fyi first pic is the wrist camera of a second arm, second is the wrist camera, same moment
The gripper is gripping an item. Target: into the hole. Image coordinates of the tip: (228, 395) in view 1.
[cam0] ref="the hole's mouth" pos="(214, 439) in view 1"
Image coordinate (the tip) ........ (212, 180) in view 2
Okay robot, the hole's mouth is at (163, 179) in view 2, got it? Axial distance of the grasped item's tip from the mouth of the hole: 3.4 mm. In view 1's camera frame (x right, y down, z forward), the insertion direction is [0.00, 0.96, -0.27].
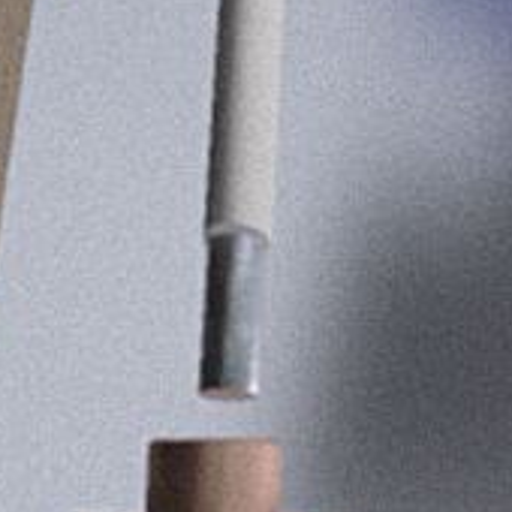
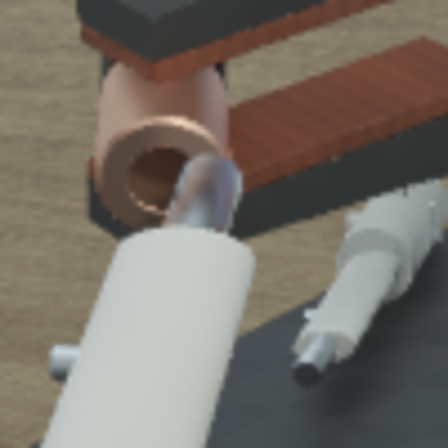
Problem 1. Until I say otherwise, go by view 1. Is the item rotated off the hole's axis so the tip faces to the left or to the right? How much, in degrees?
left, 1°
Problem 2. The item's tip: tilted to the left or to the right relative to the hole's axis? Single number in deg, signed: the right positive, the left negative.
-1
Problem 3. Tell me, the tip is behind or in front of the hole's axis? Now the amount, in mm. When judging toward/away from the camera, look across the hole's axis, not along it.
in front, 4.2 mm
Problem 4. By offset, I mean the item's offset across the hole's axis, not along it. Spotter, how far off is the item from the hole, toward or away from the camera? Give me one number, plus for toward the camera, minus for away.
+4.2 mm
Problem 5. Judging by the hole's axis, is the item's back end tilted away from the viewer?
yes
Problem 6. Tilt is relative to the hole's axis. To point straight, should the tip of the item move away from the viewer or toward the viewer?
away
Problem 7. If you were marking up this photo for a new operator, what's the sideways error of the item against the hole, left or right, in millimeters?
Right, 1.0 mm
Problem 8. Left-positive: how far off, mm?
-1.0 mm
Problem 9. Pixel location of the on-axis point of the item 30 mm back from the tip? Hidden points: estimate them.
(247, 61)
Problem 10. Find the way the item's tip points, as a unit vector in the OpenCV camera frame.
[0.00, 0.90, -0.44]
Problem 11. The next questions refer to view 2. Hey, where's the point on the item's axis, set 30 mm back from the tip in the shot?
(147, 374)
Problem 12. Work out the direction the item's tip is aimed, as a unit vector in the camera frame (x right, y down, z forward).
[0.09, -0.38, 0.92]
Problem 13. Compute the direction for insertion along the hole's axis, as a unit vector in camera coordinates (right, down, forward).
[-0.08, -0.38, 0.92]
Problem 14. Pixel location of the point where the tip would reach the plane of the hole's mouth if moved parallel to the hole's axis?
(211, 161)
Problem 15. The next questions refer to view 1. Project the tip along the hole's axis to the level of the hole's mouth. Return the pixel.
(226, 438)
